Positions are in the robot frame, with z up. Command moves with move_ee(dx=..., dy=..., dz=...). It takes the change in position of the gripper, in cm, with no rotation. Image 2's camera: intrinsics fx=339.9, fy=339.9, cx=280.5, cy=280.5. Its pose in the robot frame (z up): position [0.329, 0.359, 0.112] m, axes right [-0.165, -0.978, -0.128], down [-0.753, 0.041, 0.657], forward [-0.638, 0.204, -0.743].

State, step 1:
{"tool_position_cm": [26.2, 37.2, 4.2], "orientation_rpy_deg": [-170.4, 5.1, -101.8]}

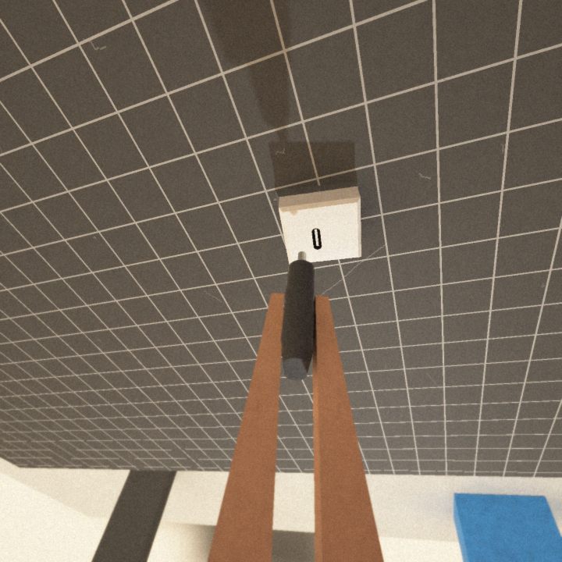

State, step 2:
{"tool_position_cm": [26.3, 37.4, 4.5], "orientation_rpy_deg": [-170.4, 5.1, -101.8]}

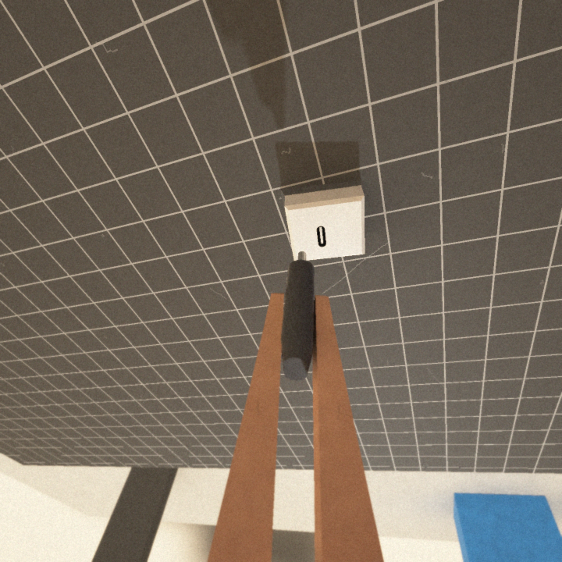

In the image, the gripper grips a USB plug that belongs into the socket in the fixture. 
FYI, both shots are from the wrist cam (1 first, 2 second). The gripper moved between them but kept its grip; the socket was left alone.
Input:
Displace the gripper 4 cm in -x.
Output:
move_ee(dx=-4.0, dy=0.0, dz=0.0)
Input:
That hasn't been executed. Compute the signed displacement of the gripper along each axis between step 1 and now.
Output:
[0.1, 0.2, 0.3]
